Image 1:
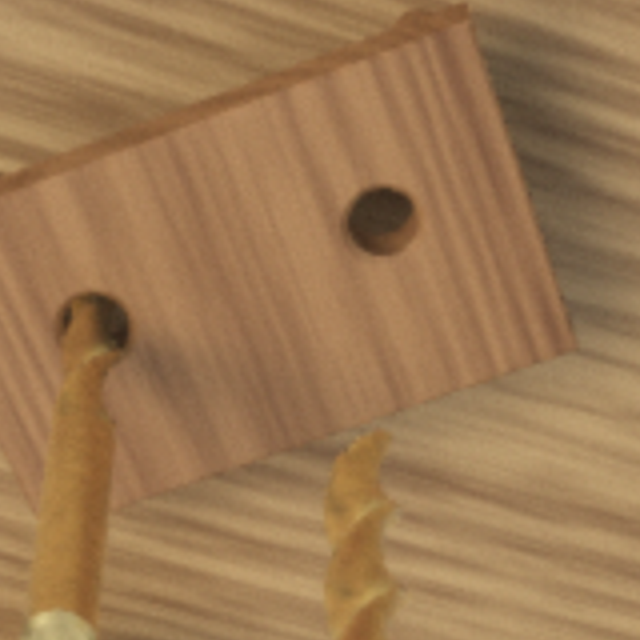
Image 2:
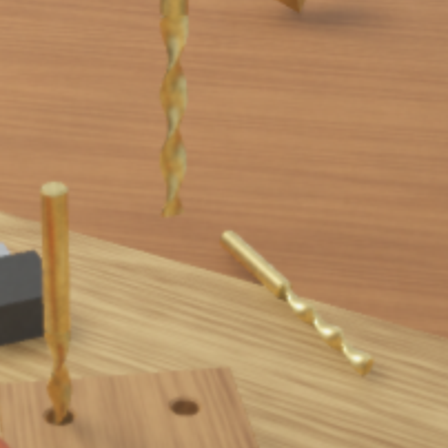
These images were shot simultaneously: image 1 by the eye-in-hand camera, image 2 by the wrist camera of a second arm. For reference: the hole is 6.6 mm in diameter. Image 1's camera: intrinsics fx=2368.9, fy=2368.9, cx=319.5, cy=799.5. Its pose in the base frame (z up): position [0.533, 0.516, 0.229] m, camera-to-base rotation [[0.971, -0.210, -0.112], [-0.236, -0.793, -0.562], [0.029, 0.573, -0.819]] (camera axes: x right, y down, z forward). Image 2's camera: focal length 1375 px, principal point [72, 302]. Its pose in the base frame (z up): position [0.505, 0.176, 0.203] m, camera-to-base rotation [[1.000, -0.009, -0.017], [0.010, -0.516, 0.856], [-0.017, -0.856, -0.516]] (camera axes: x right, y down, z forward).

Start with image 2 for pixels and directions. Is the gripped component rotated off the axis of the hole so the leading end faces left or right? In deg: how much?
1° right
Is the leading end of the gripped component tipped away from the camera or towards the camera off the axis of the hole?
Towards
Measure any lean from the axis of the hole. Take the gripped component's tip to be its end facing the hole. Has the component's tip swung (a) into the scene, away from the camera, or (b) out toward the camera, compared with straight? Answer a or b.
b
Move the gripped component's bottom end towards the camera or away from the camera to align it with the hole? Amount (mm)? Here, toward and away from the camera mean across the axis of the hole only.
2 mm towards
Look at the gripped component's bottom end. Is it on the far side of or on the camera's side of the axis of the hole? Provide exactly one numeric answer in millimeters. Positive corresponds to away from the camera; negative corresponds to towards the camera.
2
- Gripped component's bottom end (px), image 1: [361, 456]
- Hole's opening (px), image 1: [383, 225]
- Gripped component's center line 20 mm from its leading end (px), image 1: [365, 563]
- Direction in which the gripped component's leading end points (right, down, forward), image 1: [0.00, -0.49, 0.87]
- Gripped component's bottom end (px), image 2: [172, 213]
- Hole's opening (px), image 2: [185, 405]
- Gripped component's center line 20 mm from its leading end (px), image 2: [173, 123]
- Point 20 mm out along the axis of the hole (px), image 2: [187, 332]
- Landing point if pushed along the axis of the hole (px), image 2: [167, 401]
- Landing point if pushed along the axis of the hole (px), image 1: [338, 216]
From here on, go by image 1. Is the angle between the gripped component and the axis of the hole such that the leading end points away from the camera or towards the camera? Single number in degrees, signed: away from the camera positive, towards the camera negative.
6
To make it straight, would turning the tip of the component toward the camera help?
Yes
